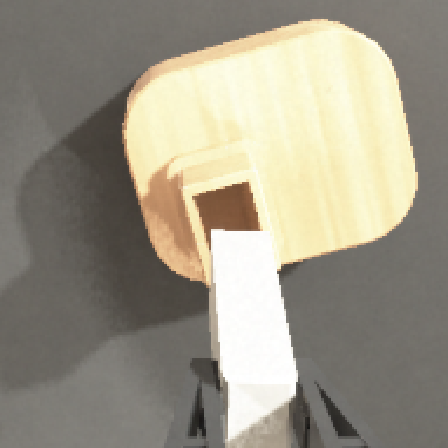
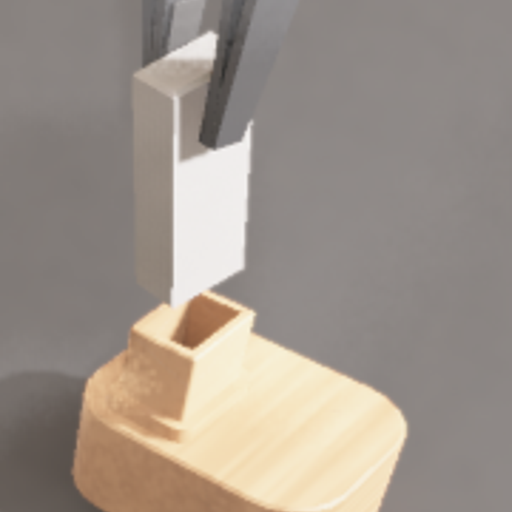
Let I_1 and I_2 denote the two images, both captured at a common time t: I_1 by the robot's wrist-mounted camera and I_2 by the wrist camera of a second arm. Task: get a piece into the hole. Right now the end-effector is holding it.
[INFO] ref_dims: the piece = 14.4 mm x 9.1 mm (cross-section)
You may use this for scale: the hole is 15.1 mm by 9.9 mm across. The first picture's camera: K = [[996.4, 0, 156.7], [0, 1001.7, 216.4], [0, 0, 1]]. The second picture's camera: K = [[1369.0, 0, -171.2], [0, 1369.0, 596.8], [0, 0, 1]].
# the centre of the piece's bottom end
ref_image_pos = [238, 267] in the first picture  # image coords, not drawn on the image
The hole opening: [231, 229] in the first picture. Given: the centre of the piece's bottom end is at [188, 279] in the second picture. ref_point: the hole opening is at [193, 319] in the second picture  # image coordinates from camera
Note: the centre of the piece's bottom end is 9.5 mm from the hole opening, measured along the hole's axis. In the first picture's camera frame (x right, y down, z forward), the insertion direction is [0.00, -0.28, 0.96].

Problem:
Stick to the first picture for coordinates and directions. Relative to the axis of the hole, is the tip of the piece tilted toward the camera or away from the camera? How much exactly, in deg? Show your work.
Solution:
If it were straight, the piece would be seen about 20° from end-on
It's seen about 30° from end-on
Its rear end leans 30 - 20 = 10° away from the camera, so its tip points toward the camera
Answer: Toward, 10°

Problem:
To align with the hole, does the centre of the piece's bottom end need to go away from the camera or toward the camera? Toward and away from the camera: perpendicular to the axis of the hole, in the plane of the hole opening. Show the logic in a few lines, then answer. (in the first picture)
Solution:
The first picture: tip at [238, 267], hole at [231, 229]
The second picture: tip at [188, 279], hole at [193, 319]
Let g be the gap along the axis, d the offset away from the first picture's camera, and s the offset to the right in the first picture
s ≈ -0.5 mm
In the first picture it looks 6.1 mm out along the axis: 0.3 g + 0.95 d = 6.1
In the second picture it looks 6.3 mm out along the axis: 0.83 g - 0.49 d - 0.26 s = 6.3
Solving: g = 9.5 mm, d = 3.4 mm
Answer: Toward

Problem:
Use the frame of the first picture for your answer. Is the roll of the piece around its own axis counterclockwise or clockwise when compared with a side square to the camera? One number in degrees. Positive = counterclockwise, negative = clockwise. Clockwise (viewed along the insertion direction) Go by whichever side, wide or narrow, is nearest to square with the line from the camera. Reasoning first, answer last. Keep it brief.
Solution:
Across its tip, its midline runs from [214, 267] to [261, 268]
Square to the camera, that would run from [214, 270] to [261, 265]
So it's rolled about 8° clockwise
Answer: -8

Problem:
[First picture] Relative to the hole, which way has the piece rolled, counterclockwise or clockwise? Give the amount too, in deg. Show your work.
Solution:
Across its tip, its midline runs from [214, 267] to [261, 268]
Matched to the hole, that would run from [215, 273] to [261, 262]
So it's rolled about 16° clockwise
Answer: Clockwise, 16°
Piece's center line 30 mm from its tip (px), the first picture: [252, 381]
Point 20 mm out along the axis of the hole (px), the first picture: [241, 269]
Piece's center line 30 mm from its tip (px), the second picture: [192, 117]
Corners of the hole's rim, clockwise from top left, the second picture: [143, 327], [193, 289], [242, 312], [192, 351]
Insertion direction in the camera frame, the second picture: [0.01, 0.69, 0.72]
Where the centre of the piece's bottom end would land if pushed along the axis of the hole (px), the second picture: [179, 327]
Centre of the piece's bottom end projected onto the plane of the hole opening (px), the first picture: [233, 249]

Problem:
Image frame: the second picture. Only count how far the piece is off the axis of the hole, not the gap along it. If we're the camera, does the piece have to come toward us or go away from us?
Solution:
away from us

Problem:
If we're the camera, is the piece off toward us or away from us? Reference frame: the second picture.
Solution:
toward us
